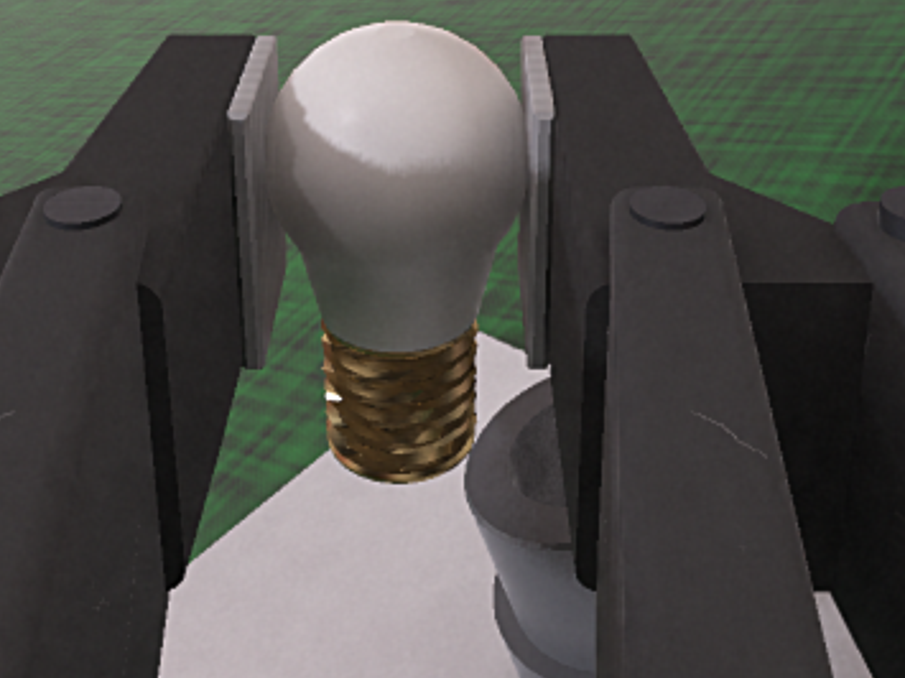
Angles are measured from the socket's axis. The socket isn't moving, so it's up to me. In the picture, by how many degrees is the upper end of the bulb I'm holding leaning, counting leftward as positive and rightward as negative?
-19°
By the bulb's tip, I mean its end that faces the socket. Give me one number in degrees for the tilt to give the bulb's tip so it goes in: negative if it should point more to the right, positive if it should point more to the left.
-19°
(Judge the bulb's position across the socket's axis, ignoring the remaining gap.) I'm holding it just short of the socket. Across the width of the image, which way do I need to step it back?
To the right.
